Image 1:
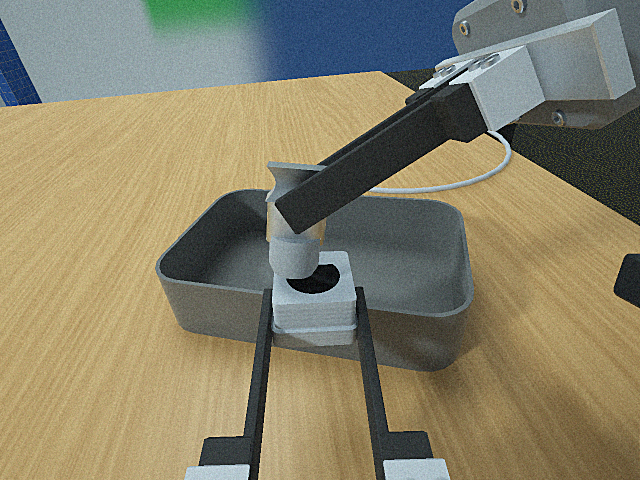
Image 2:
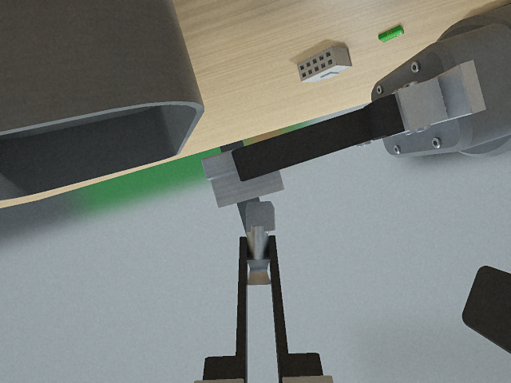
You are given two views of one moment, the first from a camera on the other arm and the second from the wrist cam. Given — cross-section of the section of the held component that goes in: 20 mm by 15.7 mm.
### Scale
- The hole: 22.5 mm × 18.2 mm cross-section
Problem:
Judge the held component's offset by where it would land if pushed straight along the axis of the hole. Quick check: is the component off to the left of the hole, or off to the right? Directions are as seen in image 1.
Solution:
It's off to the left.

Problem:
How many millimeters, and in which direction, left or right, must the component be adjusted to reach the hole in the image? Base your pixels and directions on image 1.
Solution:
8.0 mm, right

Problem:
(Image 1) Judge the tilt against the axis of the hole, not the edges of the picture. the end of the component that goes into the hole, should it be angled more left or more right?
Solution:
right

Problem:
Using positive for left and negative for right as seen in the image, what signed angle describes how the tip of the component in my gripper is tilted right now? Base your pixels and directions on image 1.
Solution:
6.3°

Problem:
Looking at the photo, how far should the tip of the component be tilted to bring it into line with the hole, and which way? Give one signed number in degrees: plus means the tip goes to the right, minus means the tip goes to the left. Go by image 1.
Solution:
6.3°

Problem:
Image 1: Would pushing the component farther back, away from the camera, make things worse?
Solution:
No

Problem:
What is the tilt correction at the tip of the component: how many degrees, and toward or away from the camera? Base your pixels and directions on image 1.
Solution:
13.5° away from the camera
